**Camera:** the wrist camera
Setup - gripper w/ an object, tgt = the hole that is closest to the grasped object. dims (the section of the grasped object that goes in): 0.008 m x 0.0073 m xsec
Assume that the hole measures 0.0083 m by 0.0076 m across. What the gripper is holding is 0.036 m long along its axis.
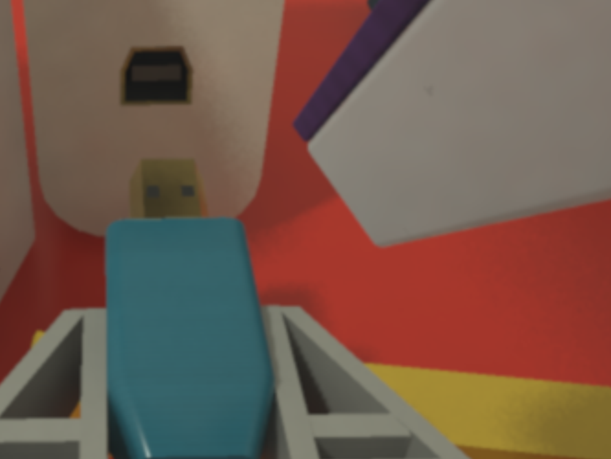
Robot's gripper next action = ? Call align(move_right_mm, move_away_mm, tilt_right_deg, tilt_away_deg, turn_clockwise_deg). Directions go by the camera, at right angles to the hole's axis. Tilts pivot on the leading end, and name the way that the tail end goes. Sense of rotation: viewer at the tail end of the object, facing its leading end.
align(0.1, 0.0, 0, 0, 0)
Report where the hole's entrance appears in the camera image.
[156, 76]
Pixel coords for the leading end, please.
[166, 184]
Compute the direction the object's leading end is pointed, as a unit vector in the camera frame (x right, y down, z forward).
[-0.01, -0.65, 0.76]
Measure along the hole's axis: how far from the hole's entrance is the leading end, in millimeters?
22.4 mm
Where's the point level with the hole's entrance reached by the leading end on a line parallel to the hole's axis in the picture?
[155, 76]
